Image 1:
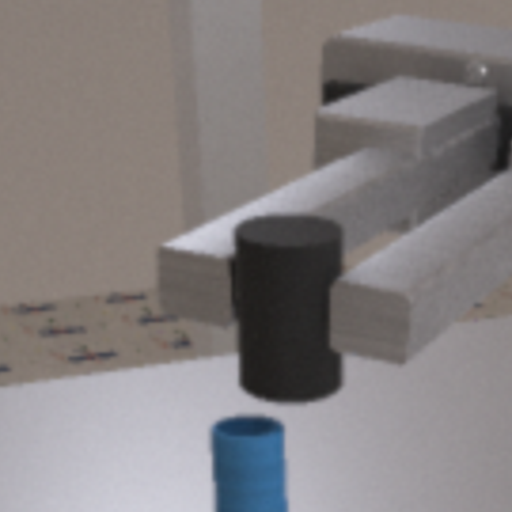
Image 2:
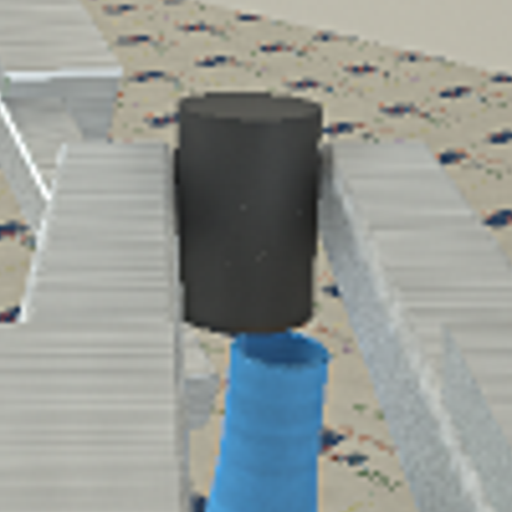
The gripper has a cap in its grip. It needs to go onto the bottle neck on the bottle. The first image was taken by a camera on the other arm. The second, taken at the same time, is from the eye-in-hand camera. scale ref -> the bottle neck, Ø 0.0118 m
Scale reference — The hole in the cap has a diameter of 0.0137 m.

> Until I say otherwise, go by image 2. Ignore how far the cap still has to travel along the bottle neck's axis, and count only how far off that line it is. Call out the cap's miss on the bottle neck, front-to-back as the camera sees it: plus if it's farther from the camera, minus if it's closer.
-6 mm
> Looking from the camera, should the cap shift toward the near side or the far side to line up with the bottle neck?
Far side
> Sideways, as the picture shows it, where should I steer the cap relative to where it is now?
Further right
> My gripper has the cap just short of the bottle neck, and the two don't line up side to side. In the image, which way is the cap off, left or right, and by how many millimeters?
Left, 5 mm
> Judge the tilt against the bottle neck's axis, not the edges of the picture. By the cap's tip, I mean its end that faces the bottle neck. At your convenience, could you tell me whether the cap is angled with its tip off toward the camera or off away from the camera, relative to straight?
Toward
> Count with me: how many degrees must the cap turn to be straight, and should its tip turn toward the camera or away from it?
4 degrees, away from the camera.
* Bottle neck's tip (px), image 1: [247, 426]
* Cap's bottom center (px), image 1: [291, 384]
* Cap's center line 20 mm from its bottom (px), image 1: [289, 258]
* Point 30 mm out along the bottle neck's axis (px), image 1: [237, 232]
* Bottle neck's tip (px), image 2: [280, 347]
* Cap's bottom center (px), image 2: [242, 313]
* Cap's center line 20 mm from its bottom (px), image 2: [248, 143]
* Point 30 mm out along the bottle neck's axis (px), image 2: [307, 106]
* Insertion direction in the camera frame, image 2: [-0.08, 0.96, 0.26]
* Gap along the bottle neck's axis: 6 mm
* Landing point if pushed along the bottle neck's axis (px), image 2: [237, 362]
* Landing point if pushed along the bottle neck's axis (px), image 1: [292, 421]
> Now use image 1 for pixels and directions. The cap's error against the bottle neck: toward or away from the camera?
Away
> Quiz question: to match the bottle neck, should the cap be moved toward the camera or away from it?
Toward it
